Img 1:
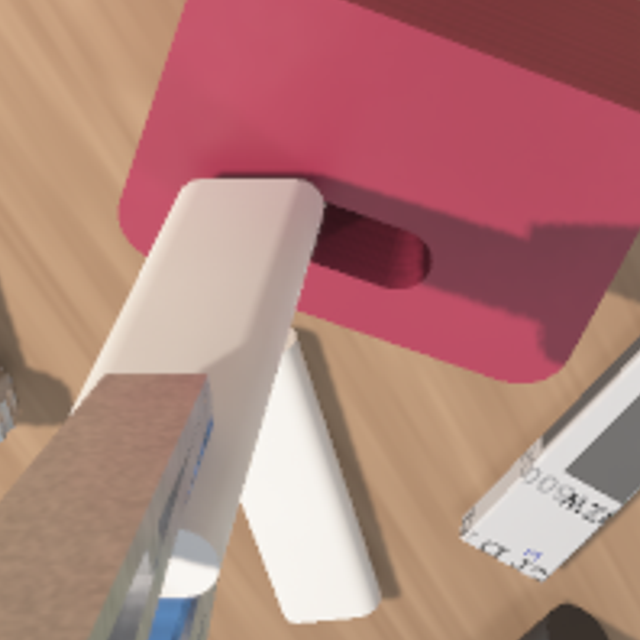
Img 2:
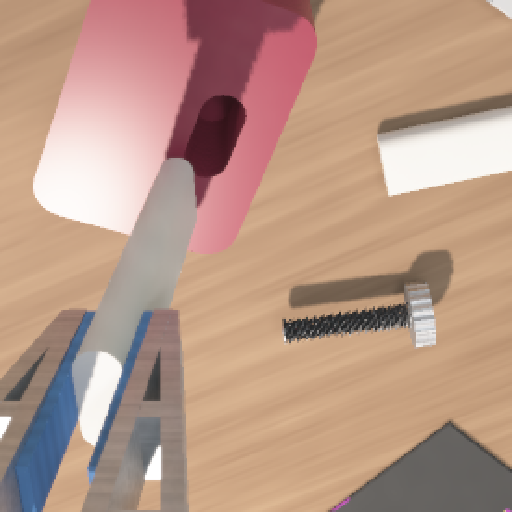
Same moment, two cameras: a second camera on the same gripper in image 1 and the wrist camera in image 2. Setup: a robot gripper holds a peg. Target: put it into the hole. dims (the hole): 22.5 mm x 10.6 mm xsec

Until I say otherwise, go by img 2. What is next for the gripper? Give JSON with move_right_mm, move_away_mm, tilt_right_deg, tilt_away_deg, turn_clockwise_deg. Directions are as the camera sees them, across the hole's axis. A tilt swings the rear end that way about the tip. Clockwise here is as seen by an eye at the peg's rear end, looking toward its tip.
{"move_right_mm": 6.6, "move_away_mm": -14.2, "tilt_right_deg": 6, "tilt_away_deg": 1, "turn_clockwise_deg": 23}
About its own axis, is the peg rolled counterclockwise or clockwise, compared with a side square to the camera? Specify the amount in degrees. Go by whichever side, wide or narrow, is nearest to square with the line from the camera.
22° counterclockwise
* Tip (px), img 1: (250, 205)
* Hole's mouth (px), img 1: (354, 245)
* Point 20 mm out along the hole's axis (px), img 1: (329, 342)
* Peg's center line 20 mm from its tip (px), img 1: (218, 288)
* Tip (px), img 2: (178, 194)
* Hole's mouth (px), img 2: (214, 137)
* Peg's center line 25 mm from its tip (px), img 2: (155, 256)
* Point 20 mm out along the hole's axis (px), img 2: (210, 182)
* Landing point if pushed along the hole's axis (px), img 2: (179, 186)
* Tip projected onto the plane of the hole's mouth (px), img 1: (257, 189)
